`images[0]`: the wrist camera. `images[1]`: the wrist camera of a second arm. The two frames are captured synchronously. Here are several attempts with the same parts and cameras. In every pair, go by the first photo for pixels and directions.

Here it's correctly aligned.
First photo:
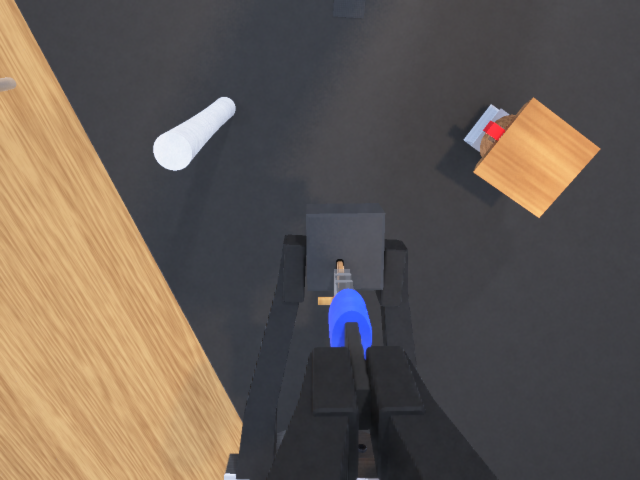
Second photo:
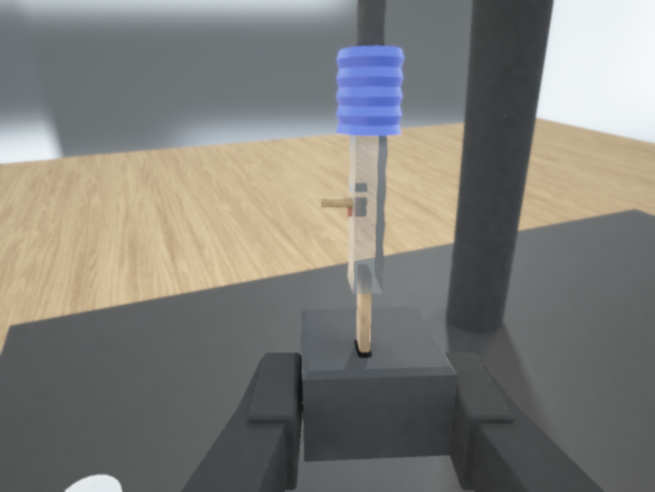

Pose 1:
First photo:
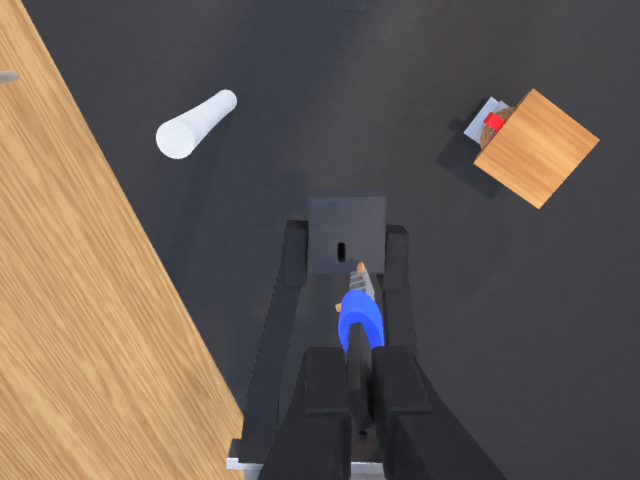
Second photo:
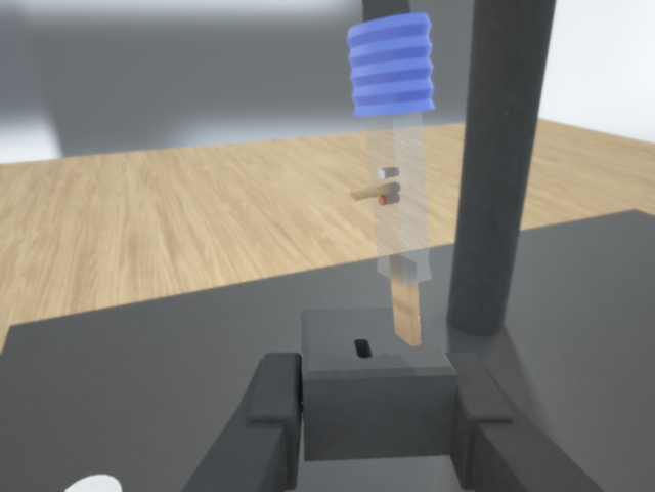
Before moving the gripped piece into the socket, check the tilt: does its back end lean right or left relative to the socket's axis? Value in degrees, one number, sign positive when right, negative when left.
-6.0

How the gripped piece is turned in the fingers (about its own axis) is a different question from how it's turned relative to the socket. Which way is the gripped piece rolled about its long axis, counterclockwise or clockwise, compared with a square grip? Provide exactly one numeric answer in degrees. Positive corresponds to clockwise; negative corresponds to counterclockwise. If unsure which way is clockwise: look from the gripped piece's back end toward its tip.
-19.0

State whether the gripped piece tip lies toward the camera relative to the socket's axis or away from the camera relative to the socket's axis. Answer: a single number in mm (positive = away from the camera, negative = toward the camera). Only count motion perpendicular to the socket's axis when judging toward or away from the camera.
7

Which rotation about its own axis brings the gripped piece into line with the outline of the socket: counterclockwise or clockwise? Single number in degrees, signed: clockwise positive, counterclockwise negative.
19.1
